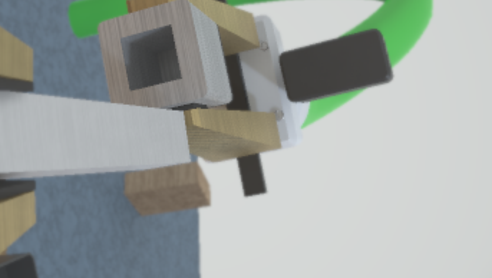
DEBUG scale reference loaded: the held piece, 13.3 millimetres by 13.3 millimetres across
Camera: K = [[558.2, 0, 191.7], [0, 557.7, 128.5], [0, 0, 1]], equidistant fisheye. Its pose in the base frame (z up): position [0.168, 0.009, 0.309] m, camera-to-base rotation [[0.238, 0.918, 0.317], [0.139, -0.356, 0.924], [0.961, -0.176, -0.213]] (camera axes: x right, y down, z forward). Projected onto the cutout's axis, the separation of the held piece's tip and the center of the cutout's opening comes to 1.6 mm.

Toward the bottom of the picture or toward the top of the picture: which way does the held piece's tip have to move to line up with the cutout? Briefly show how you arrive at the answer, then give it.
Tip at [165, 140], cutout at [150, 57]
Gap along the axis ≈ 1.6 mm
Pushed straight in, it lands at [167, 140]
Its miss has a component of 79.1 px toward the bottom of the picture
Scale that way ≈ 3.72 px/mm
Offset = 79.1 / 3.72 = 21.3 mm
Final answer: up

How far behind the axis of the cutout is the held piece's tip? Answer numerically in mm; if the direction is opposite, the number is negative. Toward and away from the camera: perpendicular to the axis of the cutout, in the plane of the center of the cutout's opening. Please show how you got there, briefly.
Tip at [165, 140], cutout at [150, 57]
Gap along the axis ≈ 1.6 mm
Pushed straight in, it lands at [167, 140]
Its miss has a component of 30.1 px toward the viewer
Scale that way ≈ 3.52 px/mm
Offset = 30.1 / 3.52 = 8.6 mm
Final answer: -8.6

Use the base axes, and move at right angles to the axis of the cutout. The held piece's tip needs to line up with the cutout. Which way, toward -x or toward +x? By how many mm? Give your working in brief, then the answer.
Move toward the bottom of the picture ≈ -21.3 mm, along [0.88, -0.33, -0.34]
Move away from the viewer ≈ 8.6 mm, along [-0.30, 0.17, -0.94]
x: -21.3 × 0.88 + 8.6 × -0.3 = -21.3 mm
Final answer: -x, 21.3 mm

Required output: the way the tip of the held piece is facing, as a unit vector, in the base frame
[0.41, 0.88, 0.23]

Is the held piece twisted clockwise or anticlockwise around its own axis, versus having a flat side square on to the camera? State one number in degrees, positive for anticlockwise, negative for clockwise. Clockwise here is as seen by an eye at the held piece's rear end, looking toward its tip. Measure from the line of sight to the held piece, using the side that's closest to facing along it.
10

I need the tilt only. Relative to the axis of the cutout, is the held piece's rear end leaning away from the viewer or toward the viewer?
away

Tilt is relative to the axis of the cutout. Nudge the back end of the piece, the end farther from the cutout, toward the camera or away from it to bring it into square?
Toward the camera

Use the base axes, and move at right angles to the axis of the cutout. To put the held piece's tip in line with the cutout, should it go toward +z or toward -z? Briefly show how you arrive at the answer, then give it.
Move toward the bottom of the picture ≈ -21.3 mm, along [0.88, -0.33, -0.34]
Move away from the viewer ≈ 8.6 mm, along [-0.30, 0.17, -0.94]
z: -21.3 × -0.34 + 8.6 × -0.94 = -0.8 mm
Final answer: -z

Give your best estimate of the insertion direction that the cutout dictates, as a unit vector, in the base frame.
[0.37, 0.93, 0.05]
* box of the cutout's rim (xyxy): [120, 24, 182, 91]
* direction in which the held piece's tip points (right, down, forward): [0.44, 0.03, 0.90]
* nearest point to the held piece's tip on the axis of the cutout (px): [148, 57]
